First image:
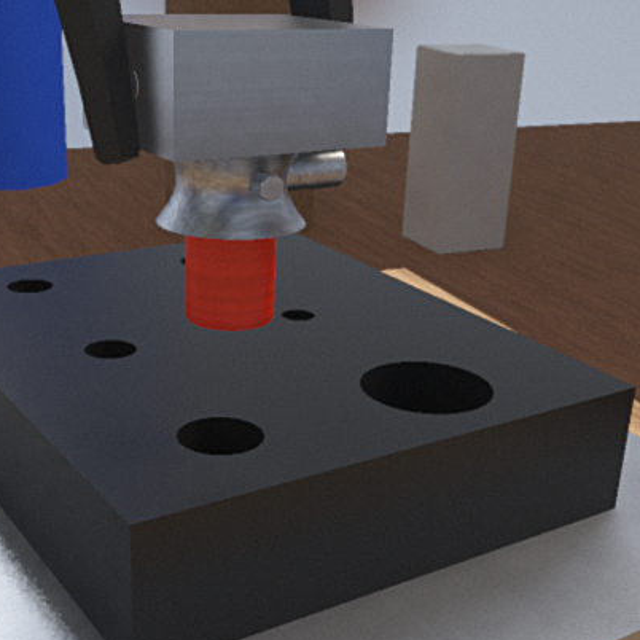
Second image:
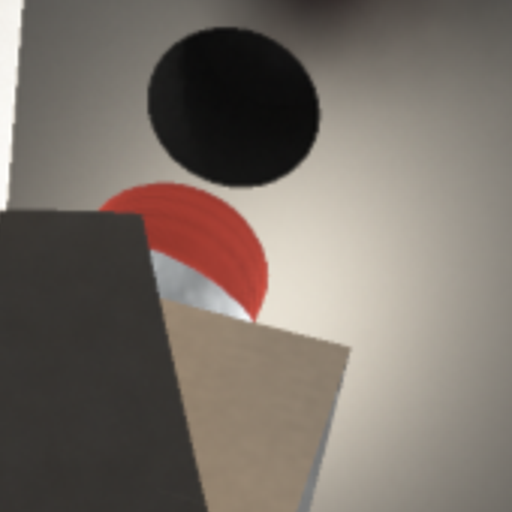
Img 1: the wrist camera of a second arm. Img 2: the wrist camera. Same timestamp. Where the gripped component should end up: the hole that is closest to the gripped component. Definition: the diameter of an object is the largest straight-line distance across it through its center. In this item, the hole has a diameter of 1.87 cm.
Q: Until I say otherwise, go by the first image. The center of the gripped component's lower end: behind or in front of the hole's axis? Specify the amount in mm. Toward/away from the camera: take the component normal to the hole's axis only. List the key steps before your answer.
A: The first image: leading end at [229, 317], hole at [220, 435]
The second image: leading end at [176, 261], hole at [231, 110]
Let g be the gap along the axis, d the offset away from the first image's camera, and s the offset to the right in the first image
s ≈ 1.5 mm
In the first image it looks 24.3 mm out along the axis: 0.9 g + 0.44 d = 24.3
In the second image it looks 2.8 mm across the axis (right is positive): 0.98 d - 0.2 s = 2.8
Solving: g = 25.5 mm, d = 3.2 mm
So: 3.2 mm behind
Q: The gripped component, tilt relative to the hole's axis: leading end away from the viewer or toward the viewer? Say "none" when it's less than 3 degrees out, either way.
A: none
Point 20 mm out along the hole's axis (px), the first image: [221, 347]
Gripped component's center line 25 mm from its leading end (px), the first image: [231, 196]
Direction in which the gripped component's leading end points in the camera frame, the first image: [-0.04, 0.93, 0.37]
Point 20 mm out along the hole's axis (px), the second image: [177, 202]
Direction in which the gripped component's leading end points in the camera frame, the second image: [0.37, -0.60, 0.71]
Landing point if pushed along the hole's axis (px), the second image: [245, 138]
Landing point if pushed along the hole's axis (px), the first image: [227, 429]
